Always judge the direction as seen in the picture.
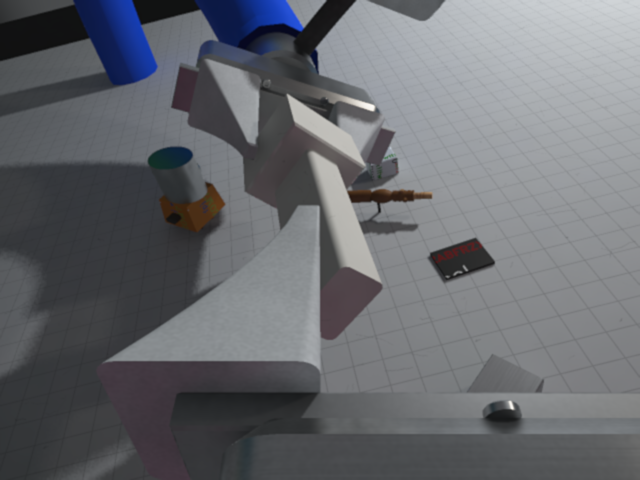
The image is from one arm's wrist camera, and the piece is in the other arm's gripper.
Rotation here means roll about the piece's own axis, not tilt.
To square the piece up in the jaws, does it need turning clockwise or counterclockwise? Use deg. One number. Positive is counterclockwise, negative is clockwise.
16.1
